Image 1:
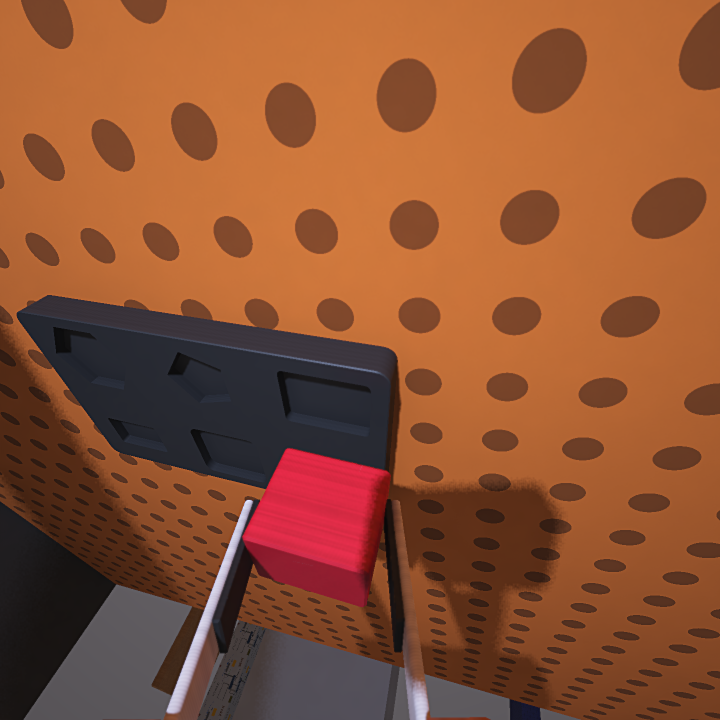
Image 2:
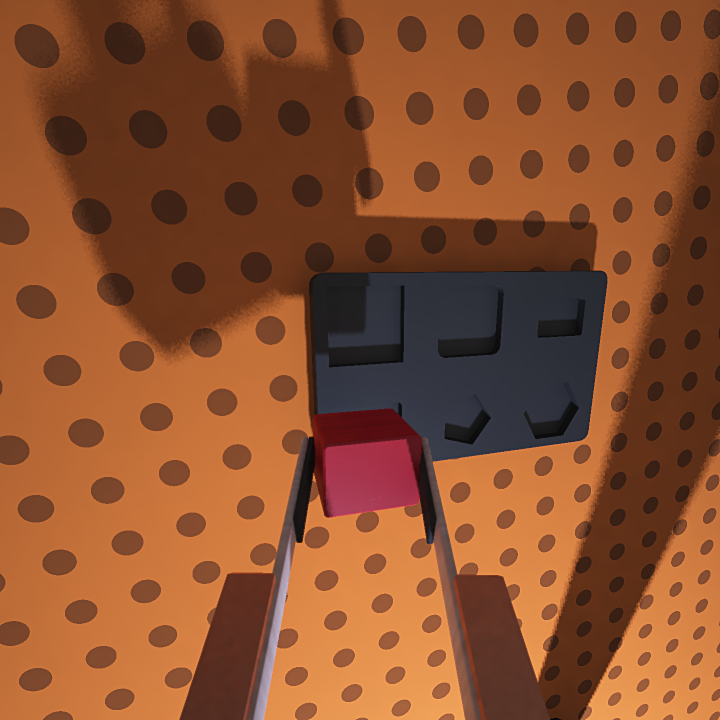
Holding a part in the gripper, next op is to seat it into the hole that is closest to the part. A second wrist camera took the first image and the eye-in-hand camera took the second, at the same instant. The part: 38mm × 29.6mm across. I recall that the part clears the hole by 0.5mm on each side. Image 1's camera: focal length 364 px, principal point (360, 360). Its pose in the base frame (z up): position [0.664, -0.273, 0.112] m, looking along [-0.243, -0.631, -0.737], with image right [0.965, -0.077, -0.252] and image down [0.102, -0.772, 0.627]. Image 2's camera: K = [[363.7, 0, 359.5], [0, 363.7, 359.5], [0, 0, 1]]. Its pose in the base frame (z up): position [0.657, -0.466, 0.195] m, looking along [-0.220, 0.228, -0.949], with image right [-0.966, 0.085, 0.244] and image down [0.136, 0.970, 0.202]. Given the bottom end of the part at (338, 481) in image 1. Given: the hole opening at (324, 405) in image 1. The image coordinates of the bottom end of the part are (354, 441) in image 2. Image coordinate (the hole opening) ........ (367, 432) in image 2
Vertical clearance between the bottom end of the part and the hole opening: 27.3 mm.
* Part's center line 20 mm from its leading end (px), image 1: (320, 534)
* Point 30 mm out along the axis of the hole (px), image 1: (297, 465)
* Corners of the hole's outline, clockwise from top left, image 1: (275, 370), (370, 387), (369, 437), (286, 420)
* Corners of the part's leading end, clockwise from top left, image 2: (314, 415), (392, 409), (390, 464), (315, 473)
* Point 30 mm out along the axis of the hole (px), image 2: (384, 457)
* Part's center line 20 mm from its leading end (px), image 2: (365, 461)
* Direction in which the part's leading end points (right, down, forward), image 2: [-0.24, -0.20, 0.95]
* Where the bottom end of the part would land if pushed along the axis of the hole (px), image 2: (342, 419)
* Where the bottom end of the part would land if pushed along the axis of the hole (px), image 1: (357, 425)
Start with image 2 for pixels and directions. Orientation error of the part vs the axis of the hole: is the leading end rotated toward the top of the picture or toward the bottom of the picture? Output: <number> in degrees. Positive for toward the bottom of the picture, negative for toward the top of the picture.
0
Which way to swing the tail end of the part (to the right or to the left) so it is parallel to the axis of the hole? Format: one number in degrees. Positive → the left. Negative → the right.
0
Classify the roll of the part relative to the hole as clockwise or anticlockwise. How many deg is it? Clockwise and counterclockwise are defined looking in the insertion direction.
1° clockwise
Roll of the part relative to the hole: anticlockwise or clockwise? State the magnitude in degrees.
1° clockwise
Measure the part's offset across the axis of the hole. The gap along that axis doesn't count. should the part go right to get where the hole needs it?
yes
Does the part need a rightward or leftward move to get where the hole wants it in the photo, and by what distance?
Rightward, 14 mm
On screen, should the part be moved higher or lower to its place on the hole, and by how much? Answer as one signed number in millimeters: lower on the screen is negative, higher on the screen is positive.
-8 mm
